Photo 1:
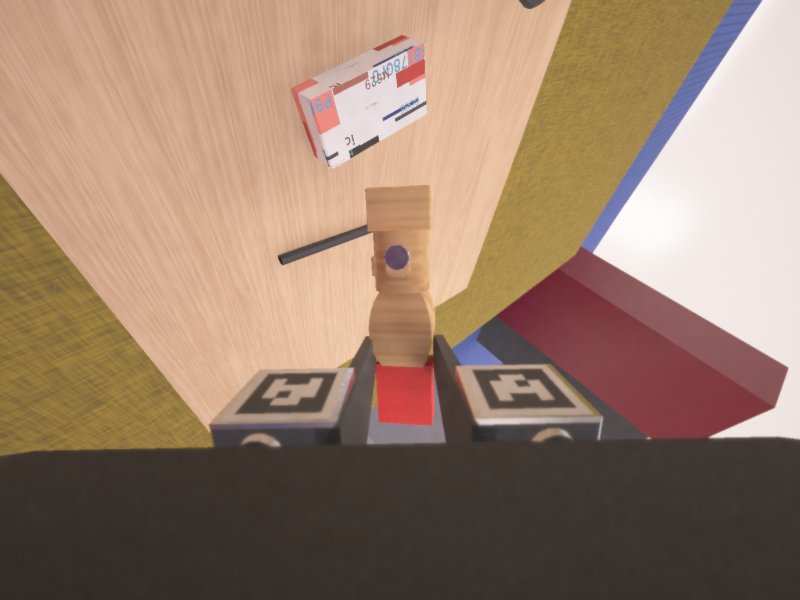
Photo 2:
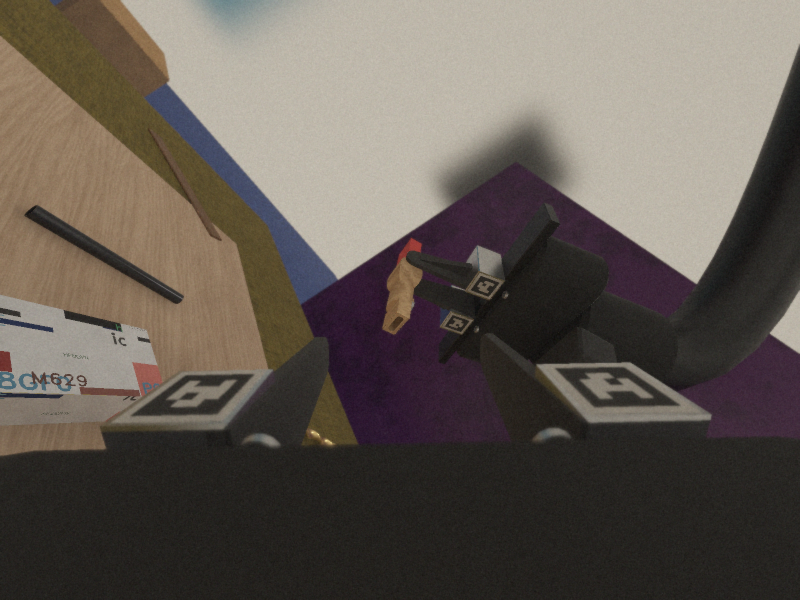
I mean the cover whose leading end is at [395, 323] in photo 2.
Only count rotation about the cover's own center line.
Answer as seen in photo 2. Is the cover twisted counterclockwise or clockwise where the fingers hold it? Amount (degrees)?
Clockwise, 10 degrees
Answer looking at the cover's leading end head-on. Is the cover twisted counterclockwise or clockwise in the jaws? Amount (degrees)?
Clockwise, 10 degrees
